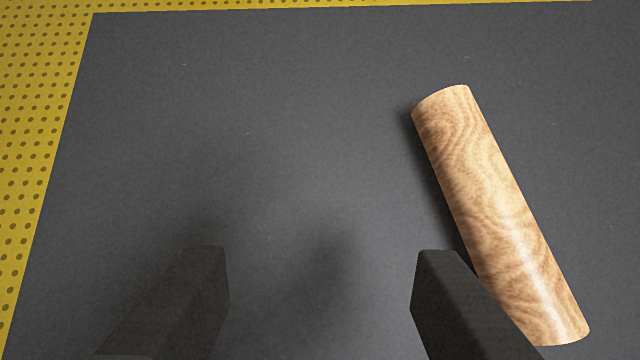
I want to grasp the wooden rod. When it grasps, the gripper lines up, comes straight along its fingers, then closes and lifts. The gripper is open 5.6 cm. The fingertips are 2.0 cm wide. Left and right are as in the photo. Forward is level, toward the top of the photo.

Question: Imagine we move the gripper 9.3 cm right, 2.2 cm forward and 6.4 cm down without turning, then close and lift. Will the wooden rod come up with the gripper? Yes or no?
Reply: Yes

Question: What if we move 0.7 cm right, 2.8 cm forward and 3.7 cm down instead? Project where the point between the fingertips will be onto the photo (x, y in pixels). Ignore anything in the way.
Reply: [334, 209]
